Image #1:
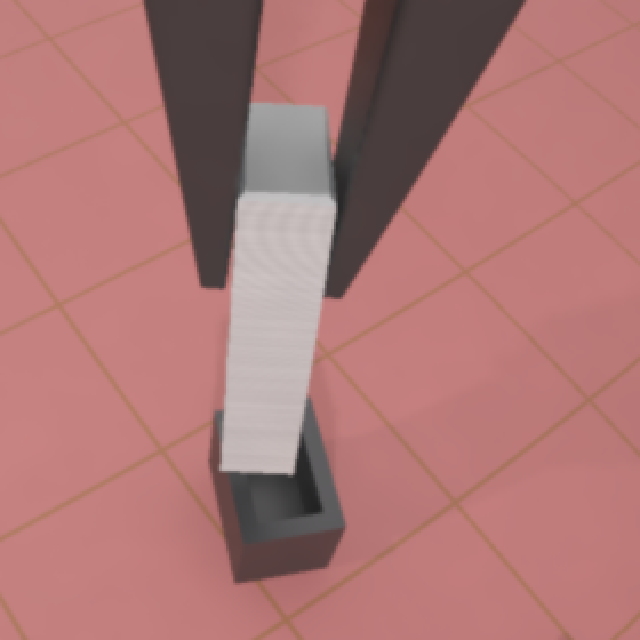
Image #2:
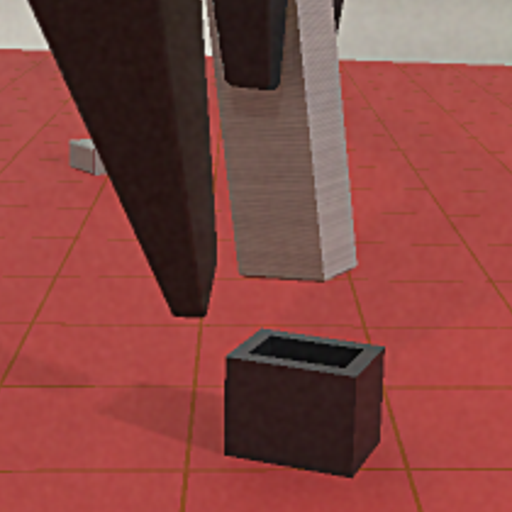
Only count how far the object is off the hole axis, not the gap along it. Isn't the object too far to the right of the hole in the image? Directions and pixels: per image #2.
No
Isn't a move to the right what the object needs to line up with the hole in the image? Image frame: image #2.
Yes
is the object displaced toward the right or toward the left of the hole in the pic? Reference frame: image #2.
toward the left
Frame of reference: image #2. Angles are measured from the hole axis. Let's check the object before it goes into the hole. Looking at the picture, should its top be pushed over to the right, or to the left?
Right
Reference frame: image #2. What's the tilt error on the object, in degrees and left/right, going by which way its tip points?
7° right
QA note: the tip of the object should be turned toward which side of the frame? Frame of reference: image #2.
Left
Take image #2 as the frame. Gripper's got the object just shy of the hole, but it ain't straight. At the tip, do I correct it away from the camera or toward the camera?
Away
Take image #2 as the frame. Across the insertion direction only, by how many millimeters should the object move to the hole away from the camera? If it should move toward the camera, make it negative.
+6.1 mm
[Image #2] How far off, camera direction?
6.1 mm too close to the camera.
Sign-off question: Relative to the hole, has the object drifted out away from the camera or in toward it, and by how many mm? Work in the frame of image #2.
In toward the camera, 6.1 mm
